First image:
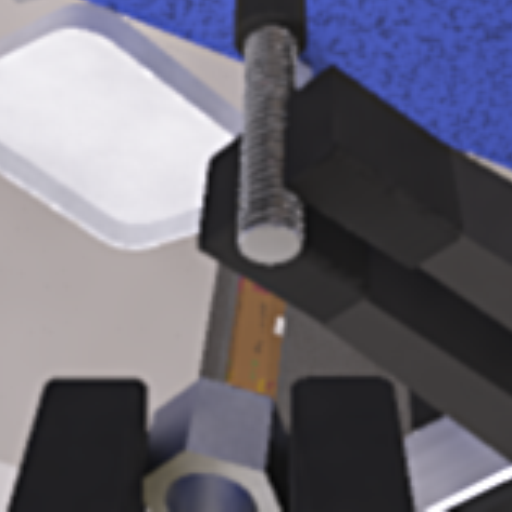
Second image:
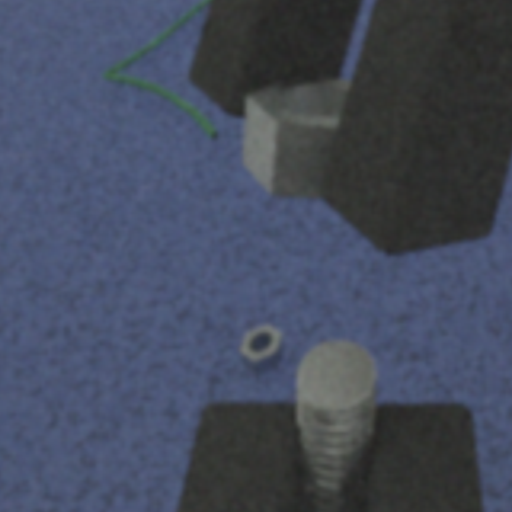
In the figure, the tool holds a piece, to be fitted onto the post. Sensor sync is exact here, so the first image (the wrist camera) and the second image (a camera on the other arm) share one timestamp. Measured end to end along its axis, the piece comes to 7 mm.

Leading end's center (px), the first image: (224,428)
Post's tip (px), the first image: (270,245)
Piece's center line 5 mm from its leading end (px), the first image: (215,485)
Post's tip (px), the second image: (336,371)
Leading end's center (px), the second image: (316,170)
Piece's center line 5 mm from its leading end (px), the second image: (320,118)
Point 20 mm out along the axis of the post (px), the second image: (337,188)
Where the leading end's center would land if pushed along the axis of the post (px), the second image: (316,336)
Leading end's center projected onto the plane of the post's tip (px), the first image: (232,241)
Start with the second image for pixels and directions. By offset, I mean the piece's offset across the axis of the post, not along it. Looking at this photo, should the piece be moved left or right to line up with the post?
It should be moved right.
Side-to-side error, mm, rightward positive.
-2 mm
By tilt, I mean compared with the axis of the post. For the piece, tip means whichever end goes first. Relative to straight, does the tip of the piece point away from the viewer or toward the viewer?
toward
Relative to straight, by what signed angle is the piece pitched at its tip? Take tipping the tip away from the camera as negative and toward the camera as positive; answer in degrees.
+12°
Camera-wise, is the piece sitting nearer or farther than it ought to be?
farther
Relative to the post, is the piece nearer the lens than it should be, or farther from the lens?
Farther
